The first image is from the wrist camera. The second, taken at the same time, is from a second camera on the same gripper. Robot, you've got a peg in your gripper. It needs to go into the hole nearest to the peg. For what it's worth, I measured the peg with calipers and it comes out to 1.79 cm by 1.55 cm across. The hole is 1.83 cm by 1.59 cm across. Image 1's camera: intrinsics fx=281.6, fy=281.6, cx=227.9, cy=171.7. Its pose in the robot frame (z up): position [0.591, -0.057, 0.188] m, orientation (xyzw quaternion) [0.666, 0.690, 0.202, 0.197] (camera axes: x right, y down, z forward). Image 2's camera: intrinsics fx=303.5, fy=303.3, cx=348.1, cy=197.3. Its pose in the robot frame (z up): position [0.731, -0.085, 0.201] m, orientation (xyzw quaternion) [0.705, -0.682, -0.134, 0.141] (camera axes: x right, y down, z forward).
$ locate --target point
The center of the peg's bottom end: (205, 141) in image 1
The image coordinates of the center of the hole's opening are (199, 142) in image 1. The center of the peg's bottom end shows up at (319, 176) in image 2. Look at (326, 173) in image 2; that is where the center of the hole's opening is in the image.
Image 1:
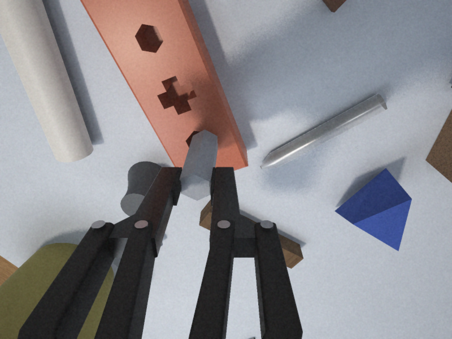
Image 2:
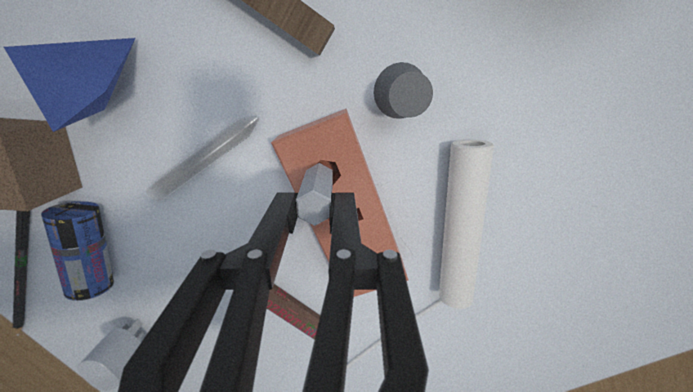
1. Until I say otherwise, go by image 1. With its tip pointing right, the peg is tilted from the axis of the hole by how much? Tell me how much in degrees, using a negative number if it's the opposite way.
+1.5
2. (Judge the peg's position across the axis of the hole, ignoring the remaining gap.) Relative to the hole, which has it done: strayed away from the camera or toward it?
toward
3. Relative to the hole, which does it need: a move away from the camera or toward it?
away
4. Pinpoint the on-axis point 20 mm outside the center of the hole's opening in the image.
(196, 158)
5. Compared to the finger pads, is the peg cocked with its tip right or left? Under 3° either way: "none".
none
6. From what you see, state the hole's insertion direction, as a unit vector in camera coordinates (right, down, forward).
[0.00, -0.54, 0.84]
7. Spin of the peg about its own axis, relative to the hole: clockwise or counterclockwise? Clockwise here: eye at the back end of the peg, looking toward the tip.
Clockwise
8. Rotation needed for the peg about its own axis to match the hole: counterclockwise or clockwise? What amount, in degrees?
20.8° counterclockwise
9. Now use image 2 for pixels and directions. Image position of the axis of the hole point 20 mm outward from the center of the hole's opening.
(323, 184)
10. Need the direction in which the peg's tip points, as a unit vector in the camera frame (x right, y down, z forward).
[-0.03, -0.36, 0.93]
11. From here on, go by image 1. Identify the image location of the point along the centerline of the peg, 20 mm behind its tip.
(202, 157)
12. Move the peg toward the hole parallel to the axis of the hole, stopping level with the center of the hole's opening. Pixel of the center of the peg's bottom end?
(205, 140)
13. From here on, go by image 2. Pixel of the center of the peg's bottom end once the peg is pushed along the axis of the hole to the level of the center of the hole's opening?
(319, 176)
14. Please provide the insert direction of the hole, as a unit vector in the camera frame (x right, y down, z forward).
[0.00, -0.38, 0.92]
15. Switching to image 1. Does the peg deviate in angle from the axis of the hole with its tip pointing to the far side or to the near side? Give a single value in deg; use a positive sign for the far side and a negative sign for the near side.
-1.5
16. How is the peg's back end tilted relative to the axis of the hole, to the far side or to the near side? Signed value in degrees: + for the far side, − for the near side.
+1.5
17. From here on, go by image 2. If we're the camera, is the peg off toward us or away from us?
away from us
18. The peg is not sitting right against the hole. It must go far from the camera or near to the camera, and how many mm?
Near to the camera, by 2.7 mm.
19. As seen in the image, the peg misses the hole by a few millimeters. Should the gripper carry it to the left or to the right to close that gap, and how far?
To the right, 3.4 mm
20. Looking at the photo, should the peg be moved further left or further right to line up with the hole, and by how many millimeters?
Further right, 3.4 mm
